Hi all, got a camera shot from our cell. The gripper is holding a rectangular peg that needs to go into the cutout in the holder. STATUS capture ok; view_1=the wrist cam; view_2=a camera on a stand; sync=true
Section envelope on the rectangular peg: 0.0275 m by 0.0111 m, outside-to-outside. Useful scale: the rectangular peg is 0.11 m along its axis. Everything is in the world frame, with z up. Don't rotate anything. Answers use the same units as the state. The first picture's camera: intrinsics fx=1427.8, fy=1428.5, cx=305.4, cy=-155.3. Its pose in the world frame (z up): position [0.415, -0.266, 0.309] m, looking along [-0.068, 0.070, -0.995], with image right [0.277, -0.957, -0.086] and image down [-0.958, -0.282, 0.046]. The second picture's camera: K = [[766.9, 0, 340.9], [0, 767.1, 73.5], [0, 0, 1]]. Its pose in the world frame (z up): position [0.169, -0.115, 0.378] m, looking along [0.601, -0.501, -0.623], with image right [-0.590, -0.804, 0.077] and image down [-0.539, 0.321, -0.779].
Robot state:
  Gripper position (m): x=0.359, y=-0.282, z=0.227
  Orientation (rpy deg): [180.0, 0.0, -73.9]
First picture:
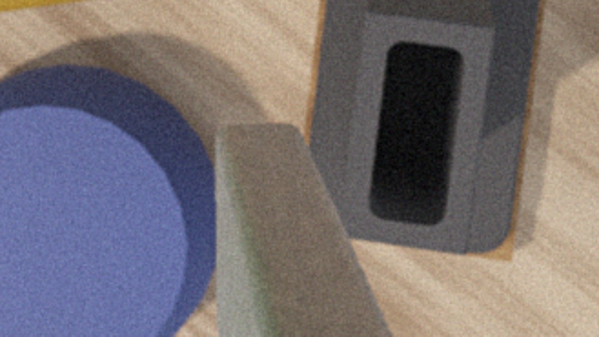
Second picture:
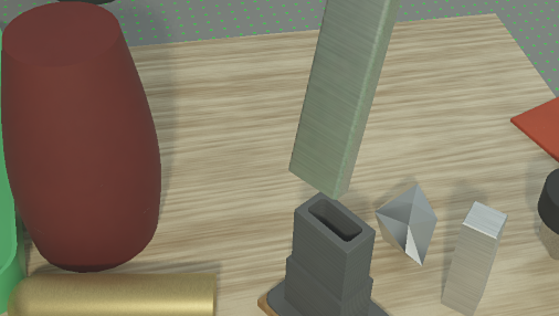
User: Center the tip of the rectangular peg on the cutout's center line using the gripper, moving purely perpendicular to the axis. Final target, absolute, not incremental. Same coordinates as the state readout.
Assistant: x=0.366, y=-0.300, z=0.227
